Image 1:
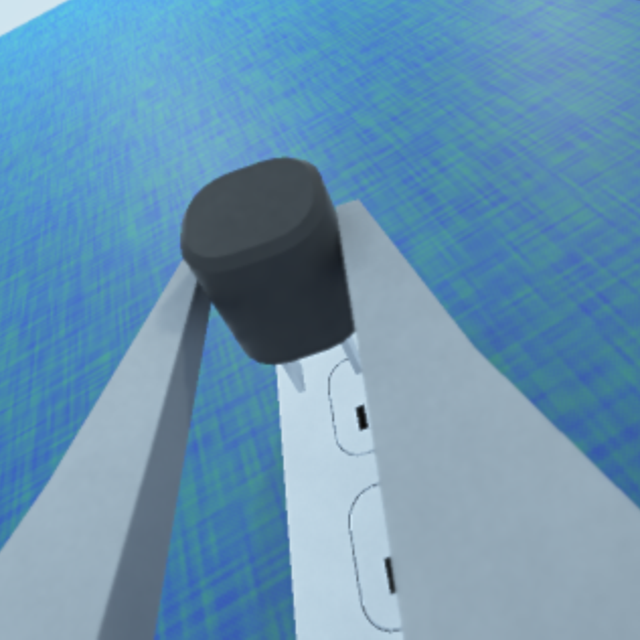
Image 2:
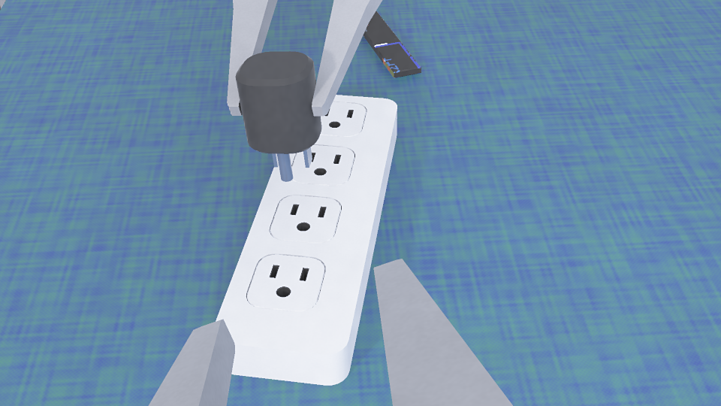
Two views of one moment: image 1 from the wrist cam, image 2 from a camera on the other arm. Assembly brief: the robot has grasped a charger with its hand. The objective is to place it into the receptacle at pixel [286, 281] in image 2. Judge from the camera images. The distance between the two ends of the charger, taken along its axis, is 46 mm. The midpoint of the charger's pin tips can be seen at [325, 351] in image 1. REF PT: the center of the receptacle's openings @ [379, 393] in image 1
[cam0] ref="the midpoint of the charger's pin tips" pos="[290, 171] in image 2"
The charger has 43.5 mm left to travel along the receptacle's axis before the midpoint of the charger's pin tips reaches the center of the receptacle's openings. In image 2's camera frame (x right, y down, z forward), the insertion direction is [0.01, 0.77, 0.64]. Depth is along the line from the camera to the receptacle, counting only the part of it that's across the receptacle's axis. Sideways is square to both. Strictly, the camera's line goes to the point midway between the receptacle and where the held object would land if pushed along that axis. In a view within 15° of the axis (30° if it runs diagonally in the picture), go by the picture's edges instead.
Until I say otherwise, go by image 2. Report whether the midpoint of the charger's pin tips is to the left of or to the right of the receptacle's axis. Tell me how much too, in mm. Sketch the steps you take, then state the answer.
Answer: Lower end at [290, 171], receptacle at [286, 281]
Gap along the axis ≈ 43.5 mm
Pushed straight in, it lands at [297, 251]
Its miss has a component of 13.2 px right
Scale that way ≈ 2.4 px/mm
Offset = 13.2 / 2.4 = 5.5 mm
Answer: 5.5 mm right

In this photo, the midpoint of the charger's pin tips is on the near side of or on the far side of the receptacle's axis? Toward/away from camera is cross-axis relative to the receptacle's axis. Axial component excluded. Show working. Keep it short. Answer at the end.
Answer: Image 2: lower end at [290, 171], receptacle at [286, 281]
Image 1: lower end at [325, 351], receptacle at [379, 393]
Let g be the gap along the axis, d the offset away from image 2's camera, and s the offset to the right in image 2
s ≈ 5.5 mm
In image 2 it looks 42.9 mm out along the axis: 0.71 g + 0.71 d - 0.01 s = 42.9
In image 1 it looks 13.4 mm out along the axis: 0.62 g - 0.78 d - 0.01 s = 13.4
Solving: g = 43.3 mm, d = 17.2 mm
Answer: Far side

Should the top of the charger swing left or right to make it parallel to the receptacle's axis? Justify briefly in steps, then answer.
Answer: Lower end at [290, 171]
30 mm back along its center line: [280, 103]
If it were straight, that would be at [285, 106]
The difference has a component of 4.9 px left
At about 2.7 px/mm, that's 4.9 / 2.7 = 1.8 mm
Its top leans asin(1.8 / 30) = 3° that way, so its lower end points right
Answer: Right

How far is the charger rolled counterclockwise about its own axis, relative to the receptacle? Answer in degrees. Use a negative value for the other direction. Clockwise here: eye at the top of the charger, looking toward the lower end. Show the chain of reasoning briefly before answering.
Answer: Across its lower end, its midline runs from [273, 170] to [308, 171]
Matched to the receptacle, that would run from [273, 170] to [308, 171]
So it's rolled about 0°
Answer: 0

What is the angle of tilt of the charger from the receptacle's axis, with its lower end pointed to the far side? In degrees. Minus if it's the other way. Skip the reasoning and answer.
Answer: -5

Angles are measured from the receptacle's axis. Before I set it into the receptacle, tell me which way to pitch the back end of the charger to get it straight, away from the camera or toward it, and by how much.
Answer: Toward the camera by 5°
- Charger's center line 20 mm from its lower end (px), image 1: [295, 294]
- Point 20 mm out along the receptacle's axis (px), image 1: [353, 350]
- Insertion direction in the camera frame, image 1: [0.39, 0.76, 0.53]
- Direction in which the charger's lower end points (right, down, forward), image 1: [0.31, 0.75, 0.59]
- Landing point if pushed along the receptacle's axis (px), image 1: [391, 453]

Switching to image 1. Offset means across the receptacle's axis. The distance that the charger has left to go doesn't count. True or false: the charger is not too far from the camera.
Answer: True

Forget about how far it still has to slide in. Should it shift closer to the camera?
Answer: No
